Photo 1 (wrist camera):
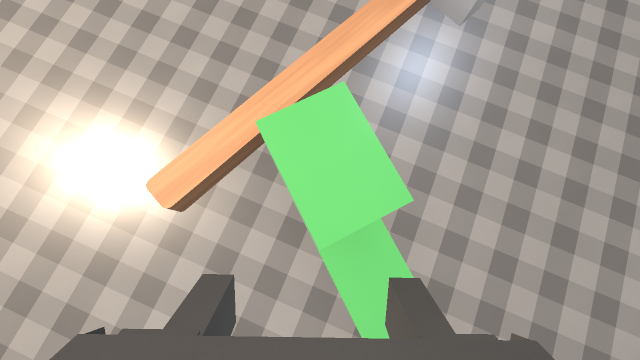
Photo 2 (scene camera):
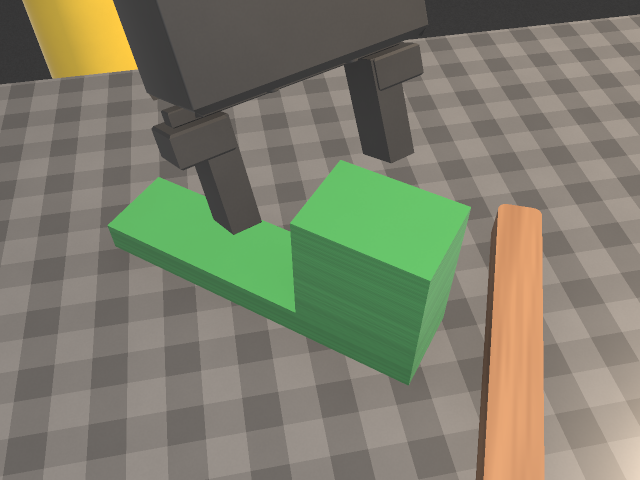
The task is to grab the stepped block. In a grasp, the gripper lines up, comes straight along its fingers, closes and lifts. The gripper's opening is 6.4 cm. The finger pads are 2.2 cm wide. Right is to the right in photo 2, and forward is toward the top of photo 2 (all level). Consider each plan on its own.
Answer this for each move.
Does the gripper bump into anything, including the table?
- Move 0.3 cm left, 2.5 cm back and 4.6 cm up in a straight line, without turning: No
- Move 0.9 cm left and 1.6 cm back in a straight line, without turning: No
